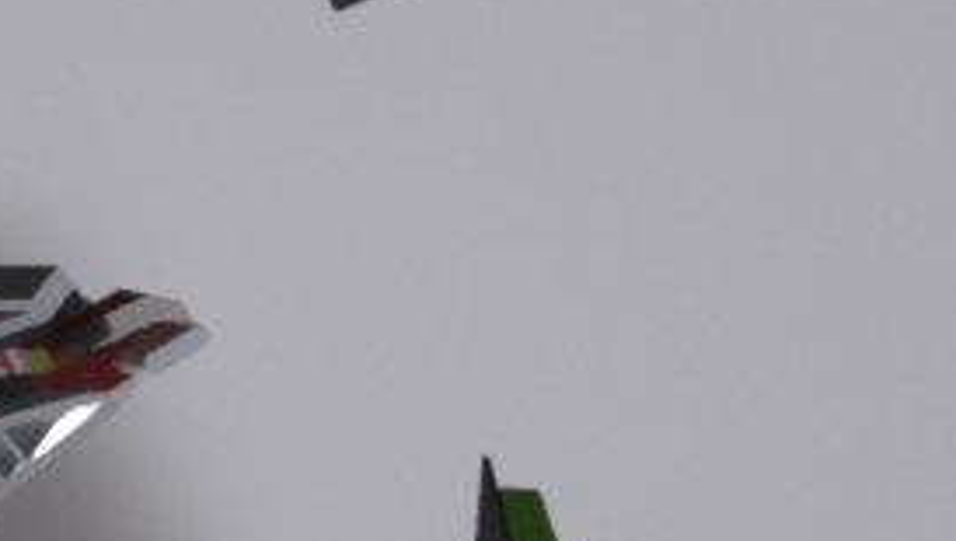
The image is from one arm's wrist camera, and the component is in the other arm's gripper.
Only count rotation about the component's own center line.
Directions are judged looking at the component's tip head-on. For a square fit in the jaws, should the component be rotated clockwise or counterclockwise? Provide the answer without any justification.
Counterclockwise

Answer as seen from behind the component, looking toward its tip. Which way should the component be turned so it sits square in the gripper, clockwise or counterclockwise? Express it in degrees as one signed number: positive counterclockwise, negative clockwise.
-14

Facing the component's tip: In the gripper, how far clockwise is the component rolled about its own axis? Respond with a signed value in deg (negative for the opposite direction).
14

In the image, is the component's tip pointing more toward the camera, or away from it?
Toward
